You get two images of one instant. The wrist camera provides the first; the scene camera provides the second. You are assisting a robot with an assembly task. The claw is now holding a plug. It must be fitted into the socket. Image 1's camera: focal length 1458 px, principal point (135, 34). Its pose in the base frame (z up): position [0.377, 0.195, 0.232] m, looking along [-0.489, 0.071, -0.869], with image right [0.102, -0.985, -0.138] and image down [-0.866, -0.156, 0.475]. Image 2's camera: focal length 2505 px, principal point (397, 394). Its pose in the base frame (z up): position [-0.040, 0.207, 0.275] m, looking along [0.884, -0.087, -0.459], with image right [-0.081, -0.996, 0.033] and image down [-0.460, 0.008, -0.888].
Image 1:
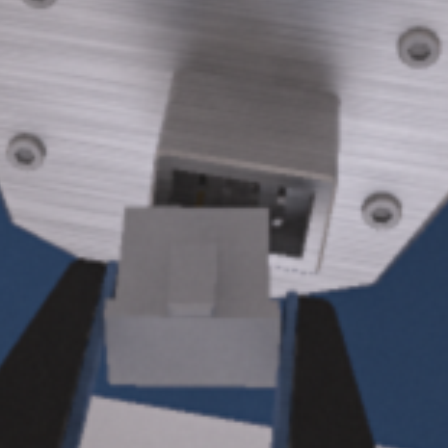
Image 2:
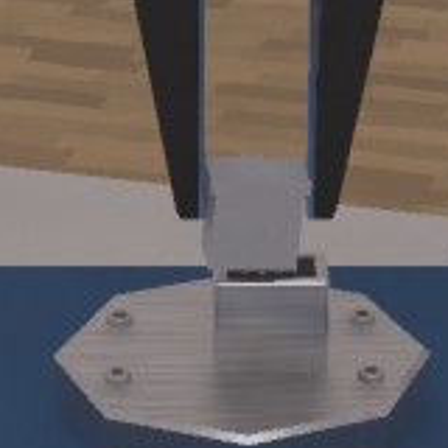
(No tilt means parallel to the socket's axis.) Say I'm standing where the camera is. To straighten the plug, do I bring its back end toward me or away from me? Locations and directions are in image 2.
Away
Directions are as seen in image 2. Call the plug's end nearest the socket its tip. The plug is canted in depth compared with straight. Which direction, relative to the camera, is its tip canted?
Away from the camera
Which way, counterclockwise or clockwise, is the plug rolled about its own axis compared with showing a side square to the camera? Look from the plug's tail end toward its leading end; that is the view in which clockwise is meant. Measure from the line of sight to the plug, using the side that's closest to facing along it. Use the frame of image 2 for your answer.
counterclockwise
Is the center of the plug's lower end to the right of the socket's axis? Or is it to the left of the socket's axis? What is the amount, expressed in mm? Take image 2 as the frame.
left, 3.4 mm
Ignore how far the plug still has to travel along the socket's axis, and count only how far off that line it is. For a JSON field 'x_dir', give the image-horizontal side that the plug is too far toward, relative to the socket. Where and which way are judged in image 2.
left
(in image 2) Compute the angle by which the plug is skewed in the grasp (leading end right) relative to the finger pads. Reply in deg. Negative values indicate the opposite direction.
-5
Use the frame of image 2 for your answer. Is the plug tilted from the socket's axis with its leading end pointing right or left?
left
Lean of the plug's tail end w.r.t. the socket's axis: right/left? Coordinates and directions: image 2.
right
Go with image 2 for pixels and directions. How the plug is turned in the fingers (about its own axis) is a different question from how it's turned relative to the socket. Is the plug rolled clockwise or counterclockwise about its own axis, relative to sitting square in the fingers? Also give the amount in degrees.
counterclockwise, 8 degrees
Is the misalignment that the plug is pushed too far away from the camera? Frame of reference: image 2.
No
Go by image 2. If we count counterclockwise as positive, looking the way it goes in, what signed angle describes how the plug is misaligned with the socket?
8°
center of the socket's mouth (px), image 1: (238, 214)
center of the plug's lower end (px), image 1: (197, 236)
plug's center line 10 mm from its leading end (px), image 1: (194, 313)
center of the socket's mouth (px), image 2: (270, 267)
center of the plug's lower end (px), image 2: (247, 259)
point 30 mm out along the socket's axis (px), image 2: (273, 74)
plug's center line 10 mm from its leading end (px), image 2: (254, 198)
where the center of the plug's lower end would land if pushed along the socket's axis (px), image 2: (247, 272)
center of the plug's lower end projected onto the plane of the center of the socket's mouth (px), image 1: (199, 223)
